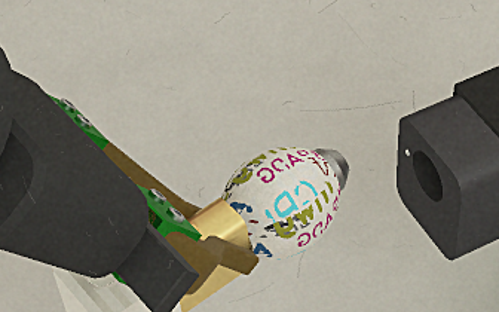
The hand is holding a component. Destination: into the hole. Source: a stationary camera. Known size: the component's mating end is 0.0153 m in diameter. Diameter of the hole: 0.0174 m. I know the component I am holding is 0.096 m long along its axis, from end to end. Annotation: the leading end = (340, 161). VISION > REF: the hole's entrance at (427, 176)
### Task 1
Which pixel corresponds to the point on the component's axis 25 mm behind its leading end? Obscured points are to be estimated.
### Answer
(278, 203)
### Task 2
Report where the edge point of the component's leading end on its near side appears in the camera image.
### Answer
(345, 159)
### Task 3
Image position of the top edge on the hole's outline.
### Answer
(416, 150)
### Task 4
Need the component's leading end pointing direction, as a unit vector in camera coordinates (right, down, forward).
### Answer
[0.78, -0.50, 0.38]
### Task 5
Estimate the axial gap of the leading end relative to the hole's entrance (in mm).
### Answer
22
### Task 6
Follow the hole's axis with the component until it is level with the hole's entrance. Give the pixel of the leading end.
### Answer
(398, 137)
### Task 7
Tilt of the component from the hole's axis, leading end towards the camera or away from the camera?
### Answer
away
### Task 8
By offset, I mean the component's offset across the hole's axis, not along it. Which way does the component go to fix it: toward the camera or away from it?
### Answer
Toward the camera, 9 mm.
